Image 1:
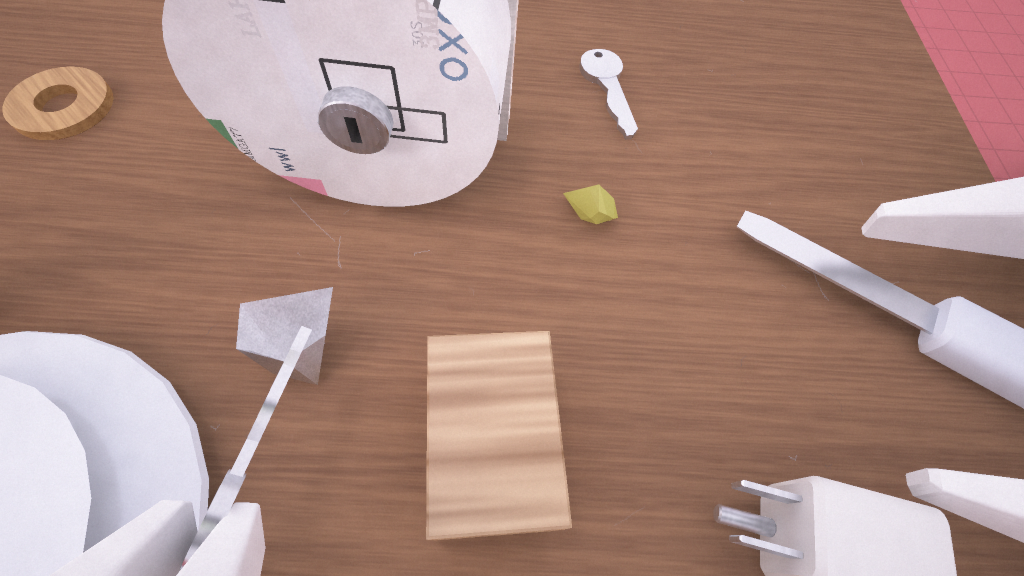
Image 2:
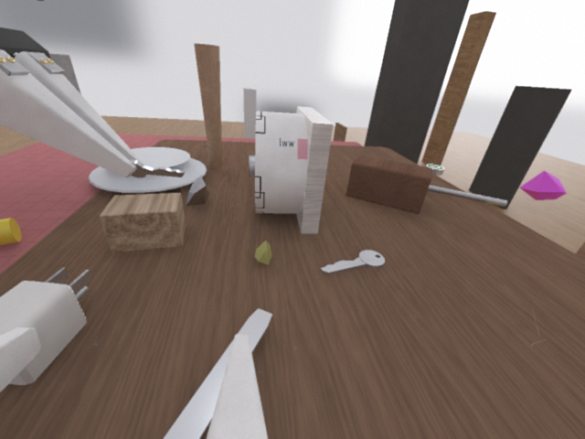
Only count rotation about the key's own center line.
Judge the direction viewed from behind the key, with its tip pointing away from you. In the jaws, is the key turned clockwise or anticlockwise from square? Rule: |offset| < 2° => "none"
clockwise
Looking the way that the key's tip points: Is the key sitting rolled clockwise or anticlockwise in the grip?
clockwise
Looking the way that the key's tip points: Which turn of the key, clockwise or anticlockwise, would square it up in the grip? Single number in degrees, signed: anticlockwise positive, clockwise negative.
24.3
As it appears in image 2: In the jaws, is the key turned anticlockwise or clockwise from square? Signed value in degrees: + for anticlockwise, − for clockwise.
24.3
